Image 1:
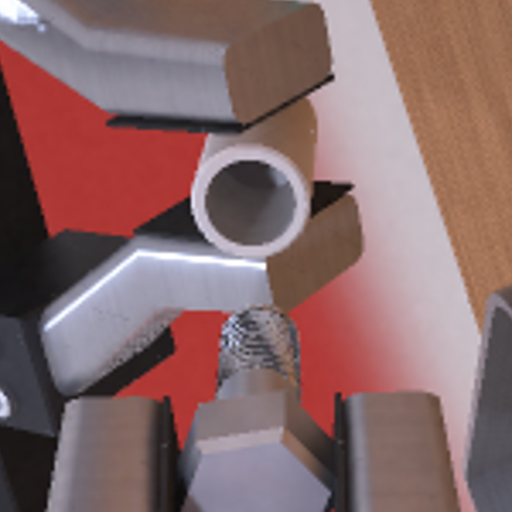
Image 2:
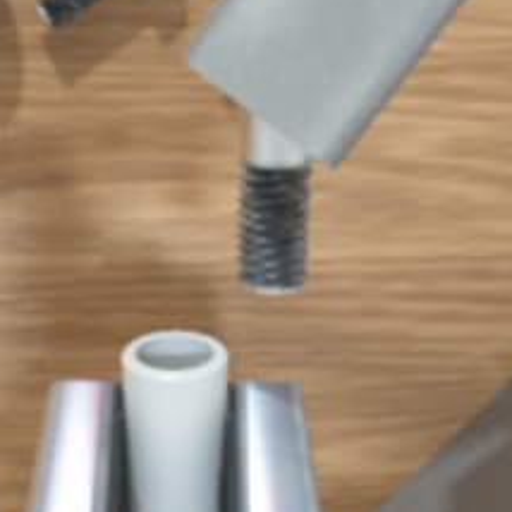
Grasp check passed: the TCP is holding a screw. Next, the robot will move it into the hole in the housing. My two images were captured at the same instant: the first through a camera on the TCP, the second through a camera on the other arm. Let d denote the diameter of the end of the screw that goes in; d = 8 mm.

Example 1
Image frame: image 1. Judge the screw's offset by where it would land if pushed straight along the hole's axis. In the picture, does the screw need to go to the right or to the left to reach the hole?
It needs to go to the left.

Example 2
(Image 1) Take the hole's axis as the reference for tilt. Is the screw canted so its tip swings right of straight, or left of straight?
Left

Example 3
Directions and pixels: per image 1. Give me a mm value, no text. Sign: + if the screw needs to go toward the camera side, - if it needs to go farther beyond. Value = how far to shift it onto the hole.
10.3

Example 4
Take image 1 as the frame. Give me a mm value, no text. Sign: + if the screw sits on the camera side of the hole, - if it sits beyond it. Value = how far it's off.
-10.3
